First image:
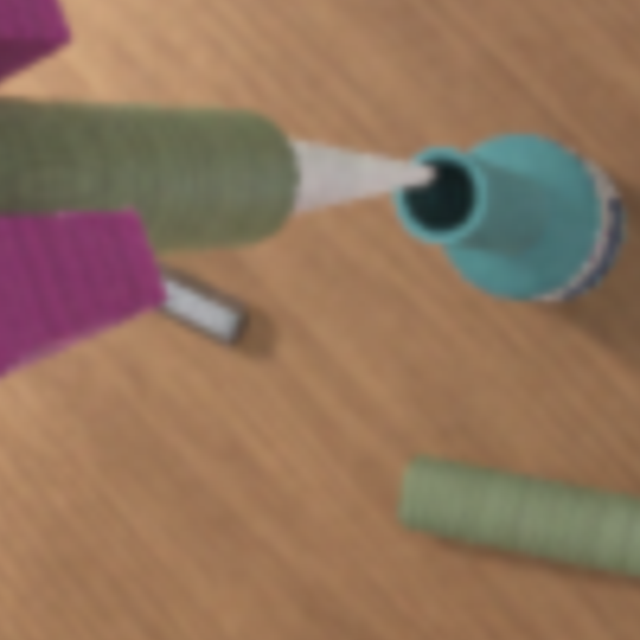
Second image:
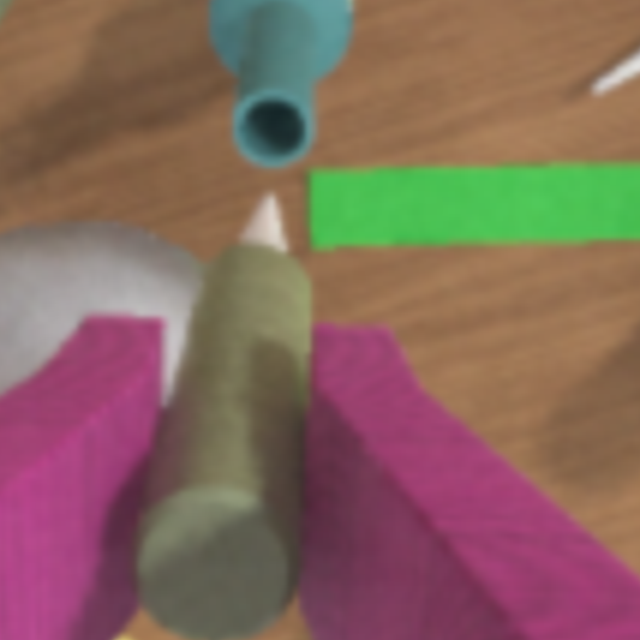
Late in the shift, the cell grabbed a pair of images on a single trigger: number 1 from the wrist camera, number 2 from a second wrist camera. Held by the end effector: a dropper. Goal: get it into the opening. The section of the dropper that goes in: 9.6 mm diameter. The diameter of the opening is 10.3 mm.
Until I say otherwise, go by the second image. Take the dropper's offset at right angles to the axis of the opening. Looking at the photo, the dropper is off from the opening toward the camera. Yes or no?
No

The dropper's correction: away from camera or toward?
Toward the camera.

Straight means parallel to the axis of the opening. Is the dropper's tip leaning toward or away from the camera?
It's leaning away from the camera.
